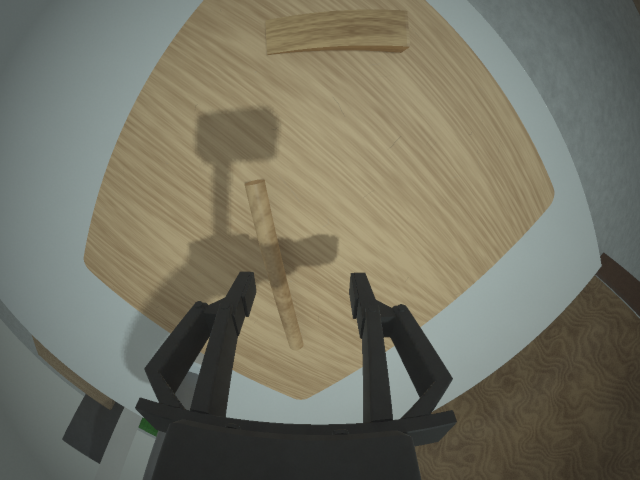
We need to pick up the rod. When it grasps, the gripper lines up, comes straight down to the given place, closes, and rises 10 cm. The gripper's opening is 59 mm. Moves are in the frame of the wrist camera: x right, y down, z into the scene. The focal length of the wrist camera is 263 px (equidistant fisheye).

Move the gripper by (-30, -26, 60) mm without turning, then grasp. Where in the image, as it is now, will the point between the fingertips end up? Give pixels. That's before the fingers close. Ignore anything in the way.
(272, 240)

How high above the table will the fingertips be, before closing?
7 mm

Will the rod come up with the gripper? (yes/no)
yes

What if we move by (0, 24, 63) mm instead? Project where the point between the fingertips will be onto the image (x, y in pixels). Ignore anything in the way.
(307, 298)

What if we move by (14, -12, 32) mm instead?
(324, 260)

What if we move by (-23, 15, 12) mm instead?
(269, 301)

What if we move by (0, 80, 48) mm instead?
(307, 363)

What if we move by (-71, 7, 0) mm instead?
(197, 290)

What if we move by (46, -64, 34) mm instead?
(366, 190)

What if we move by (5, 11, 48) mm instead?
(312, 286)
